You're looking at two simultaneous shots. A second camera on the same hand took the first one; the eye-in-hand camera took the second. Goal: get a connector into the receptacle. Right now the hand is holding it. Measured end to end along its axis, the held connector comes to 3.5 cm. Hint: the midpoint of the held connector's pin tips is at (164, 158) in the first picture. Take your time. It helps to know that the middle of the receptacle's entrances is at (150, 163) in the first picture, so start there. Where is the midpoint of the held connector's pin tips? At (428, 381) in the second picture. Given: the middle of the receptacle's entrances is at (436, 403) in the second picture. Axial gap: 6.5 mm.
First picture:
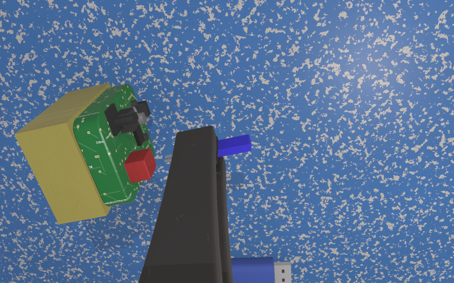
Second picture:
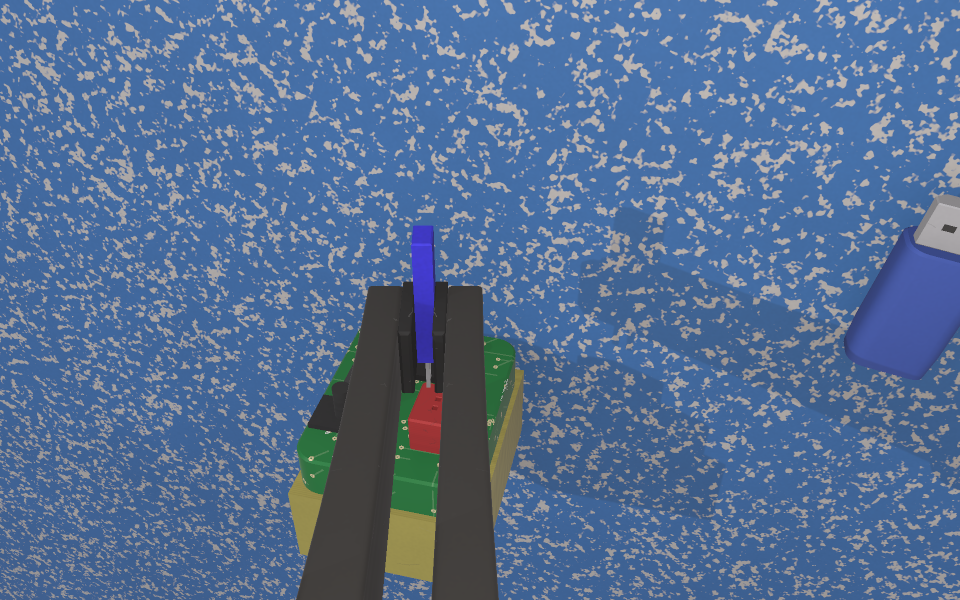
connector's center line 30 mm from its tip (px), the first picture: (238, 144)
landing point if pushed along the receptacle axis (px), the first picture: (149, 161)
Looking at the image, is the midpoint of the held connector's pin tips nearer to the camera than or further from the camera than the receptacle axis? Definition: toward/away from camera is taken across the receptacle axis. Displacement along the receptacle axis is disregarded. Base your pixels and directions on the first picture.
nearer
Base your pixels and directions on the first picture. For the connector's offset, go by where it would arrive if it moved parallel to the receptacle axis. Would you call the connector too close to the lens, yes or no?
Yes
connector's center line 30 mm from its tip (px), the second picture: (423, 256)
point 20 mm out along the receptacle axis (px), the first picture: (198, 153)
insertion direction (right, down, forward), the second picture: [0.00, 0.79, 0.62]
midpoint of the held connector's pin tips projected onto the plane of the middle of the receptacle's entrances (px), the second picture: (430, 405)
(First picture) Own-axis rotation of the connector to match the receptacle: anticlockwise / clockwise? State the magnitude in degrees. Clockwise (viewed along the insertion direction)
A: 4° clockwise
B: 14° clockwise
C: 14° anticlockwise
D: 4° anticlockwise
B
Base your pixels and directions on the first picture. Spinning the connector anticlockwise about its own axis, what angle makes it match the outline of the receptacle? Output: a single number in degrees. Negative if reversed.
-14
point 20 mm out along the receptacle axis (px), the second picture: (433, 326)
